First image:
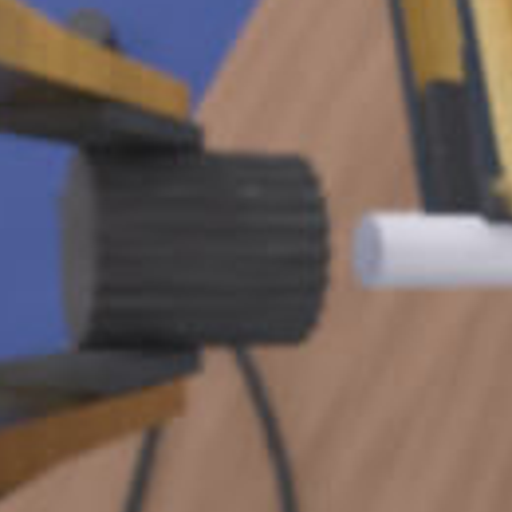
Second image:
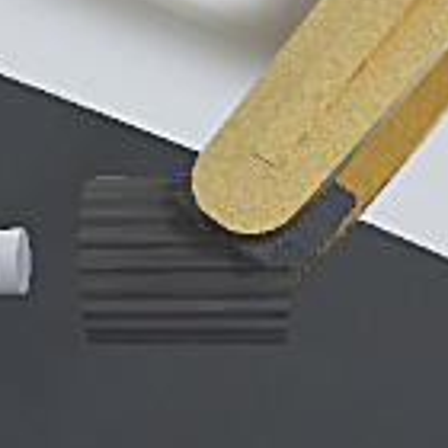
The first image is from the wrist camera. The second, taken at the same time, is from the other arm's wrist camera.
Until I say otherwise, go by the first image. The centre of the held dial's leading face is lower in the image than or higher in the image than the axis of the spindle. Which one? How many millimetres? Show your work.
Leading end at [295, 250], spindle at [367, 250]
Gap along the axis ≈ 7.9 mm
Pushed straight on, it lands at [367, 250]
Its miss has a component of 0.0 px down in the image
Scale that way ≈ 9.85 px/mm
Offset = 0.0 / 9.85 = 0.0 mm
Answer: 0.0 mm

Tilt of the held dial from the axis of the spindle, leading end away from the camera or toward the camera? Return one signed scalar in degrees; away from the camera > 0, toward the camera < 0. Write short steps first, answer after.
If it were straight, the held dial would be seen about 69° from end-on
It's seen about 69° from end-on
Its back end leans 69 - 69 = 0°
Answer: 0
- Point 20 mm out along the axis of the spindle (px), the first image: [176, 248]
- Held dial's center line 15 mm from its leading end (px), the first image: [147, 248]
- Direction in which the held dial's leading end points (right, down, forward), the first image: [0.90, 0.02, 0.44]
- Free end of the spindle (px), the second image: [23, 261]
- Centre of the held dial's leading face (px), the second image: [91, 260]
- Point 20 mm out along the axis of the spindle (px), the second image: [198, 259]
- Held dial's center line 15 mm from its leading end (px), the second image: [223, 259]
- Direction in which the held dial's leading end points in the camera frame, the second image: [-0.99, 0.01, 0.14]
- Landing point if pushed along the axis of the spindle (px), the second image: [23, 261]
